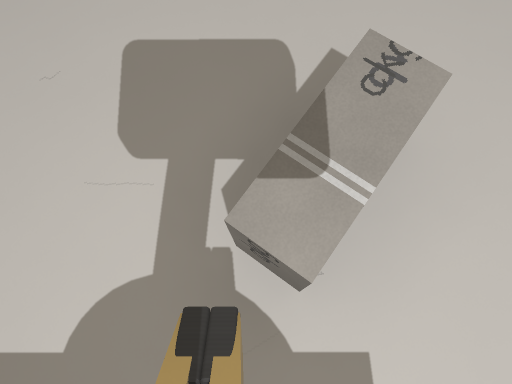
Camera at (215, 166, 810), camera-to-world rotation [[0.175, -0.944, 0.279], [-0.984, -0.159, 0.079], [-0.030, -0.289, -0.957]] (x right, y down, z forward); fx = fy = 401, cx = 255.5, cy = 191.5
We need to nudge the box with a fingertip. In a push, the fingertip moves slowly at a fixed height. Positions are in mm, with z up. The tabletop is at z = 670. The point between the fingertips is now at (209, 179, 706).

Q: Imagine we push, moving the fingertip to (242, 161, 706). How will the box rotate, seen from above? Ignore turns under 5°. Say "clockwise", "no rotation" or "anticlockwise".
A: no rotation
